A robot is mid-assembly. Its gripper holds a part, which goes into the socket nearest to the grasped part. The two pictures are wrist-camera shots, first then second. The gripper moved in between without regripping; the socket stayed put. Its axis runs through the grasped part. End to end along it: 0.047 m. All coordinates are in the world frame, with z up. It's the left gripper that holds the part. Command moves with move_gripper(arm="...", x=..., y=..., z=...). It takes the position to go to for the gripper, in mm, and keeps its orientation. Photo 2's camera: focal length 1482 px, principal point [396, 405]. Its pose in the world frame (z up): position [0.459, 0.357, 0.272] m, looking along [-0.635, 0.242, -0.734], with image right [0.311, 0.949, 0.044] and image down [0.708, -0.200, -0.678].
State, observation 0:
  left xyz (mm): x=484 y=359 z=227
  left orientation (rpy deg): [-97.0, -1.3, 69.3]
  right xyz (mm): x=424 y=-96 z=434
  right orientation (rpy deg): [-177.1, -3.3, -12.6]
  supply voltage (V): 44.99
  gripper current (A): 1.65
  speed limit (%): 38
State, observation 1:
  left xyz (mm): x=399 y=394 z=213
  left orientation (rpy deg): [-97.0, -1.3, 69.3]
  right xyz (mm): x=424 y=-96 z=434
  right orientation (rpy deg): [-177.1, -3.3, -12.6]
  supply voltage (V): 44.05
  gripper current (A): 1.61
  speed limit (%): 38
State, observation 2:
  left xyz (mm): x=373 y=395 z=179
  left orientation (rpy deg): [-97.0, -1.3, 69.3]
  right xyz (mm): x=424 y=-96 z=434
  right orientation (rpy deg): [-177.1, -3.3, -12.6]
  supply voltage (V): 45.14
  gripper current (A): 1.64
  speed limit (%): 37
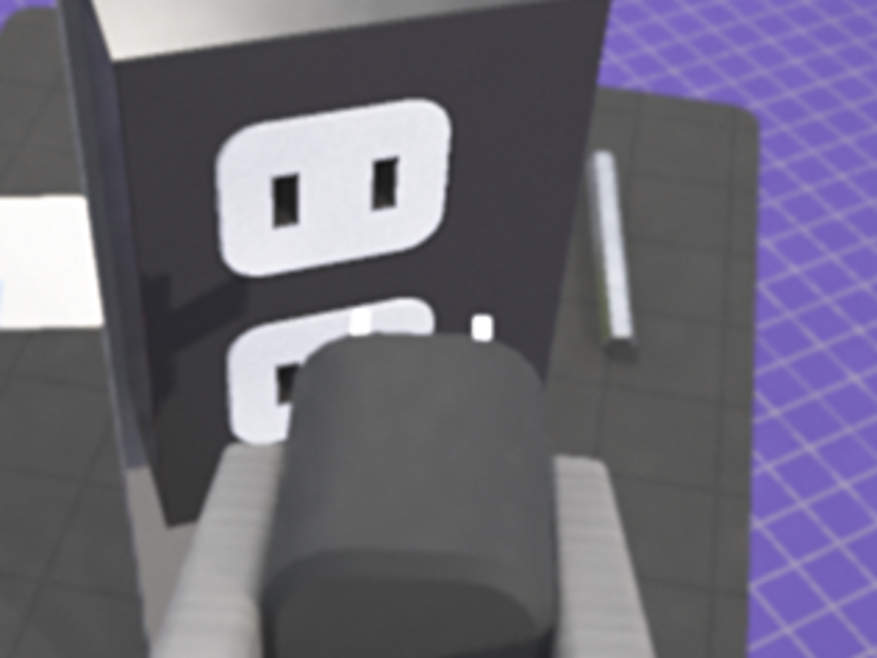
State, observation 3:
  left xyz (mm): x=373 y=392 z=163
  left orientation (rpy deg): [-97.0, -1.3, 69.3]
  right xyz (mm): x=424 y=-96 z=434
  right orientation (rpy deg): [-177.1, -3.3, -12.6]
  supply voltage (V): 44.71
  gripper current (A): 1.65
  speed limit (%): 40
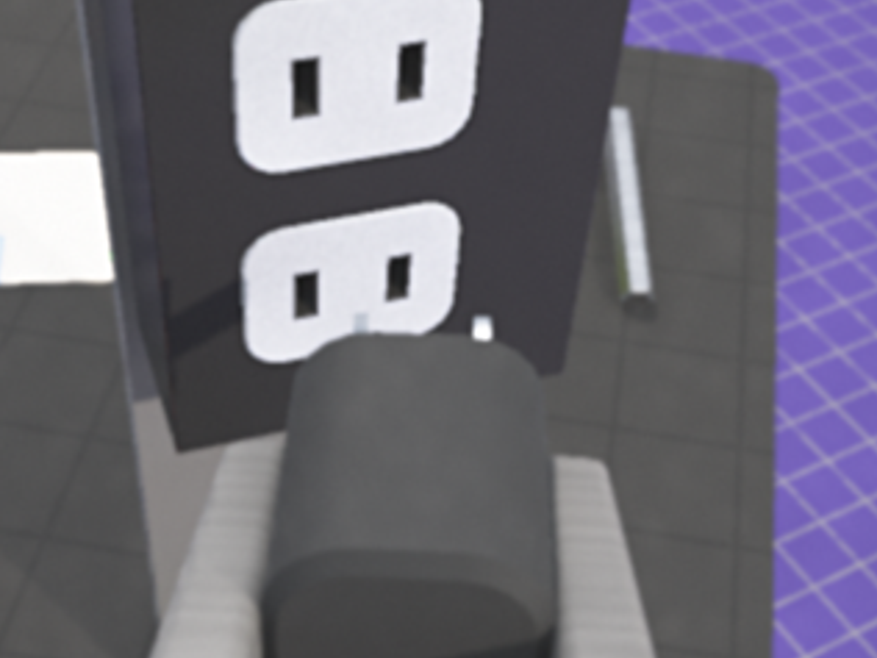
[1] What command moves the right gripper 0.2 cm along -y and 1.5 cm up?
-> move_gripper(arm="right", x=424, y=-98, z=449)
